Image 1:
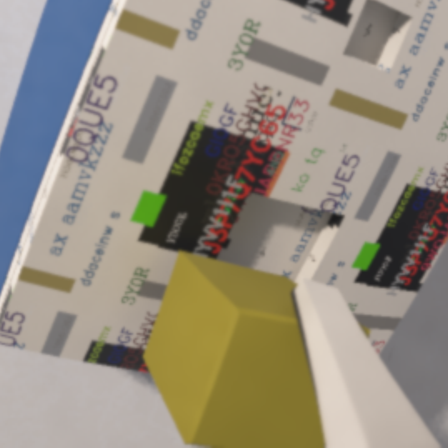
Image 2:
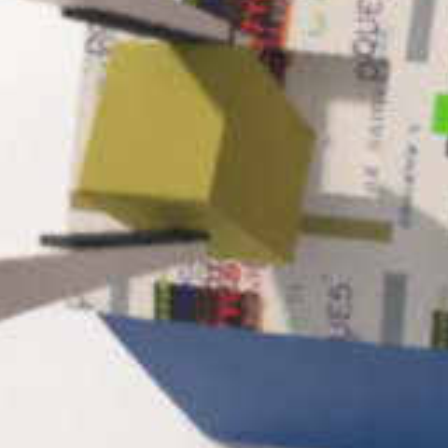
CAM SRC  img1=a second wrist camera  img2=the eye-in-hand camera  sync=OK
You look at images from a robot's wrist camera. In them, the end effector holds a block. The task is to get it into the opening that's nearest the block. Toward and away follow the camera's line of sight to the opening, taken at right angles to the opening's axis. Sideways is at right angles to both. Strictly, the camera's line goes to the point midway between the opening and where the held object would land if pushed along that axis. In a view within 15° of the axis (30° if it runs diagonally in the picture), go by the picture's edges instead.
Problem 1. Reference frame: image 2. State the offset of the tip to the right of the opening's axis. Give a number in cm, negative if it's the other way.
-1.19

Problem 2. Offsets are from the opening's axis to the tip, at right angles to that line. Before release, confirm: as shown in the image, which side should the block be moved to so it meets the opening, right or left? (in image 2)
Right

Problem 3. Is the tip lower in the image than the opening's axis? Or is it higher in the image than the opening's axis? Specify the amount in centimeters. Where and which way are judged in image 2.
1.23 cm lower

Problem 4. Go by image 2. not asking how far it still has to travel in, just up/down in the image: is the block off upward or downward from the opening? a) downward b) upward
a

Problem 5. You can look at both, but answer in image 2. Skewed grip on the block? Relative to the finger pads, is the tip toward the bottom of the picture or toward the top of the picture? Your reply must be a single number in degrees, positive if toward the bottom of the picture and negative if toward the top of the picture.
+17.8

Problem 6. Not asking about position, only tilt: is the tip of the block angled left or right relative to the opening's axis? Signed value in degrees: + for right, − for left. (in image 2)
+5.0

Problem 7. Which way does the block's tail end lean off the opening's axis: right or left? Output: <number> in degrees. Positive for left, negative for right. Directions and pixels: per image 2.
+5.0

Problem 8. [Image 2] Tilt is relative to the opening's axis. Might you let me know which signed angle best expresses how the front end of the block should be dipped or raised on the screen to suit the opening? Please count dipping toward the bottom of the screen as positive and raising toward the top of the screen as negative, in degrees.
-18.5°

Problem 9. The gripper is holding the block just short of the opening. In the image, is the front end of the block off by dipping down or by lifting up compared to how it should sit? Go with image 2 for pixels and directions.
down
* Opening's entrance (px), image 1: (274, 253)
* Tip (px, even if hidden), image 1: (215, 316)
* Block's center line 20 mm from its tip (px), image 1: (248, 353)
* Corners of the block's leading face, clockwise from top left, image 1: (180, 253), (280, 277), (247, 372), (146, 353)
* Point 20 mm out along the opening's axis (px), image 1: (314, 309)
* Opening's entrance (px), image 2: (317, 121)
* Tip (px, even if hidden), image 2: (243, 194)
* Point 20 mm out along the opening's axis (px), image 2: (290, 115)
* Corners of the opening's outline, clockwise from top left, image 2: (262, 46), (391, 58), (376, 197), (247, 184)
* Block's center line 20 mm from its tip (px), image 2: (198, 155)
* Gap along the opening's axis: 0.72 cm
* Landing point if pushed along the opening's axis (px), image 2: (255, 193)
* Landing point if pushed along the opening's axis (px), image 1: (205, 295)
